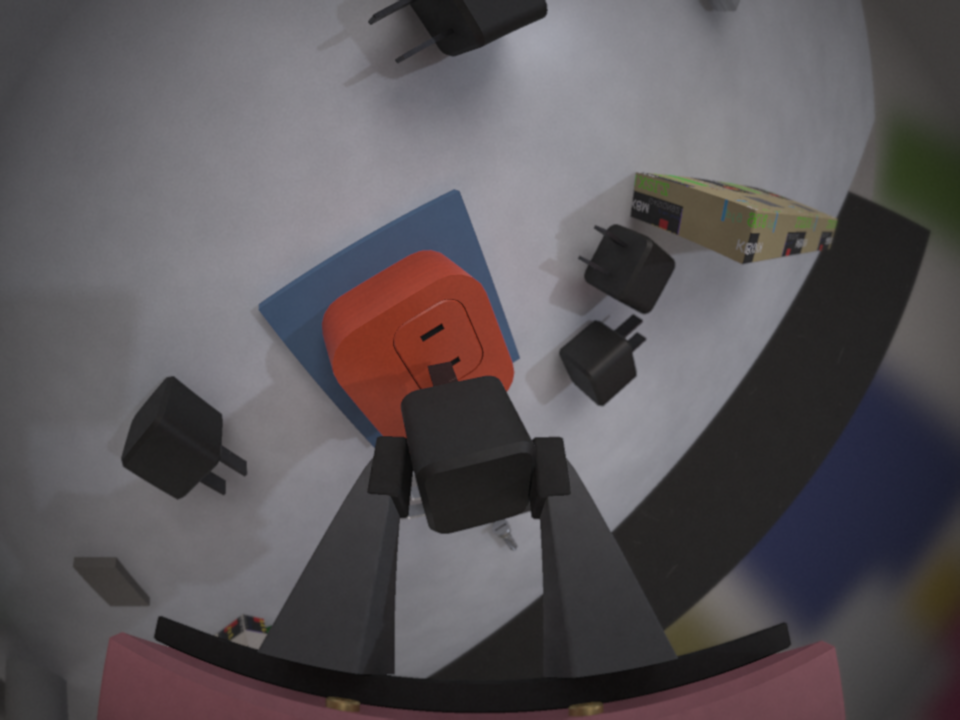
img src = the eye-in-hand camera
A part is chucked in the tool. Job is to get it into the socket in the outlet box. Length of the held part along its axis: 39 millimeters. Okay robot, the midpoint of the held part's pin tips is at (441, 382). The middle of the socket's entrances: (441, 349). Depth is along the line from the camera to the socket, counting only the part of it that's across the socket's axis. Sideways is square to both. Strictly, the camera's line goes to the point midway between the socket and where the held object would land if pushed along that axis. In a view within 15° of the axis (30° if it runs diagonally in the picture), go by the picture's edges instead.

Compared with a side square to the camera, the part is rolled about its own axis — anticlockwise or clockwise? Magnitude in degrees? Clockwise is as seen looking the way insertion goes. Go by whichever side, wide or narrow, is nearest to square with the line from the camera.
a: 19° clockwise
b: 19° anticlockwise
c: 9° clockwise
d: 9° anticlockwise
c
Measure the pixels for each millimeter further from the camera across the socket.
2.9
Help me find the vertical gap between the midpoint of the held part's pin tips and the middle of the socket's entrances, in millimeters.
4.1
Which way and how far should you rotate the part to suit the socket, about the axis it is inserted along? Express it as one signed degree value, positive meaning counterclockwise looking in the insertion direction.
+18°
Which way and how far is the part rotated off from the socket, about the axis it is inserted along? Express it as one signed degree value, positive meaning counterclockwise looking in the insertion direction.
-18°
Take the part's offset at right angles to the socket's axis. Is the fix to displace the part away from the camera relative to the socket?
No
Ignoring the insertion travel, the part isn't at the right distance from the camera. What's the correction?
Bring it closer to the camera.
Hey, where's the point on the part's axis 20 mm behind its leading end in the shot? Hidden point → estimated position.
(458, 434)
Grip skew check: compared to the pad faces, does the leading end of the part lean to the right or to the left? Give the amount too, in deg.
16° left
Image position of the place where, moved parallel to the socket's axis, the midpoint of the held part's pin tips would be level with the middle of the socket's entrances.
(435, 375)
